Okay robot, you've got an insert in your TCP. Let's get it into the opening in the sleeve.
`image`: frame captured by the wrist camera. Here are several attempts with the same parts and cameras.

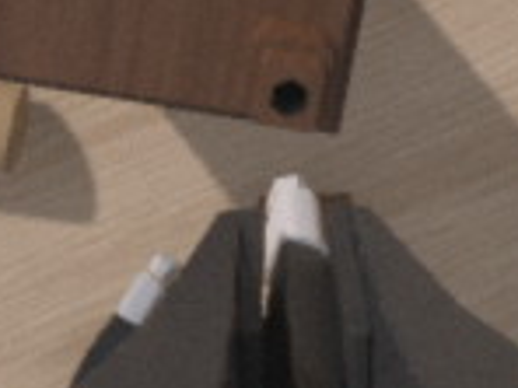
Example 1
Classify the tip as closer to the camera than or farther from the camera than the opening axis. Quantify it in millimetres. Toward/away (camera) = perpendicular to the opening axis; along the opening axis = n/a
6.4 mm farther
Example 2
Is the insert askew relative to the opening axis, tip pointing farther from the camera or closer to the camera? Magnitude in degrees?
0.0°
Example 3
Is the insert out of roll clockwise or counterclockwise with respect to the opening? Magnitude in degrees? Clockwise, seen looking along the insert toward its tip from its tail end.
8.9° clockwise
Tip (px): (289, 194)
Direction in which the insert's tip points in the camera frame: [-0.03, -0.21, 0.98]

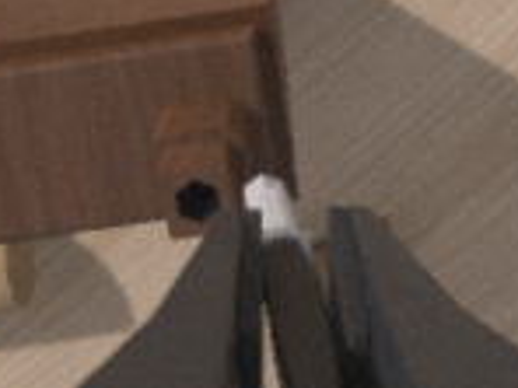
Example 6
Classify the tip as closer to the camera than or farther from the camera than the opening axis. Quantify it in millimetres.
1.8 mm closer
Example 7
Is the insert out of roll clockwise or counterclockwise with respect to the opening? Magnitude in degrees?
1.1° clockwise
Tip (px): (264, 194)
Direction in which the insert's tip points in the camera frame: [-0.12, -0.21, 0.97]

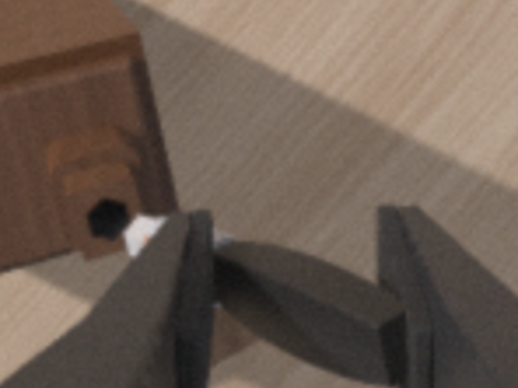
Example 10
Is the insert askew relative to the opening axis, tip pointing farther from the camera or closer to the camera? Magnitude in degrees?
0.0°
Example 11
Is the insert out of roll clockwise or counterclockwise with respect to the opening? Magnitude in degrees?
0.2° clockwise
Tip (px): (143, 236)
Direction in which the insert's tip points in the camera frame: [-0.57, 0.00, 0.82]

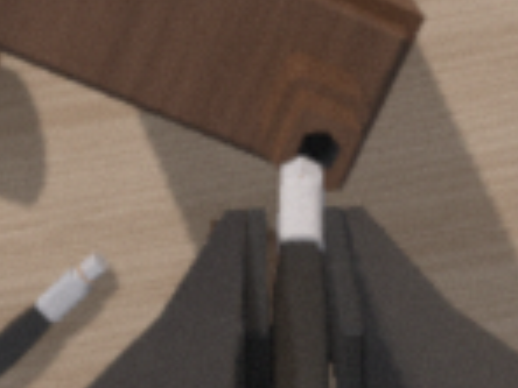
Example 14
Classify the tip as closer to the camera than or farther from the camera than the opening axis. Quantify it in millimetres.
0.5 mm farther
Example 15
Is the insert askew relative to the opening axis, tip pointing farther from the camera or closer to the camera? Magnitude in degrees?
6.6° closer
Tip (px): (301, 175)
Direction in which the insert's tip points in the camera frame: [0.02, -0.32, 0.95]
